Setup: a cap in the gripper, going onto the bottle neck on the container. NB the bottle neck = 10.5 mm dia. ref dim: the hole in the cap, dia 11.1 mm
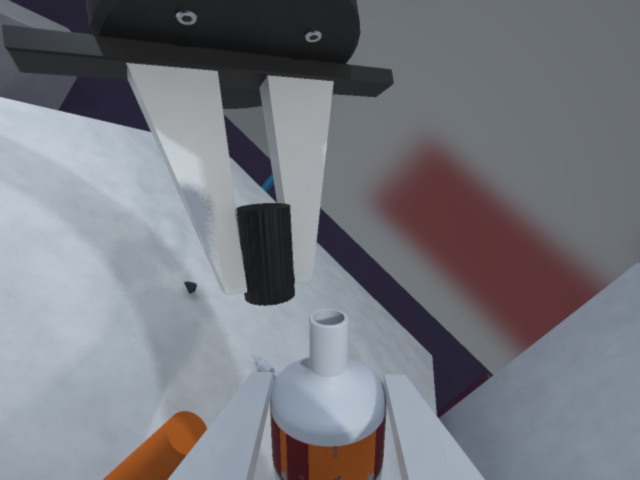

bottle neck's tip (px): (328, 317)
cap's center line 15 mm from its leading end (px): (266, 247)
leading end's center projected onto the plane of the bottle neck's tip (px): (270, 297)

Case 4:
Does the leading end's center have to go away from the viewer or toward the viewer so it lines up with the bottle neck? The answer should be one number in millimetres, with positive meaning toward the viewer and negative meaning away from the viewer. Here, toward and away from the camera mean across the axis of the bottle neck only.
13.7

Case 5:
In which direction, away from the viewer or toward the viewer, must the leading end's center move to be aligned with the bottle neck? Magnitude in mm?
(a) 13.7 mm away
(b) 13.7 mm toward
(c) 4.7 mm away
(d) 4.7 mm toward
b

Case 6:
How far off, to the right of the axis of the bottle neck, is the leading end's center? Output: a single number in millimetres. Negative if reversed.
-16.6

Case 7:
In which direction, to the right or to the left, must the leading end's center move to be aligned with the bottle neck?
right
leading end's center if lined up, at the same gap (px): (328, 315)
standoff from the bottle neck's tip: 0.6 mm
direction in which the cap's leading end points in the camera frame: [0.04, 0.97, 0.23]
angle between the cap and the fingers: 16°
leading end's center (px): (270, 295)

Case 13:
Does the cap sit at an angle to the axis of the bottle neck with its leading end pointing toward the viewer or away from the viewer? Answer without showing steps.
toward
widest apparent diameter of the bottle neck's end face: 39 px
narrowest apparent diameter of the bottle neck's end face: 18 px
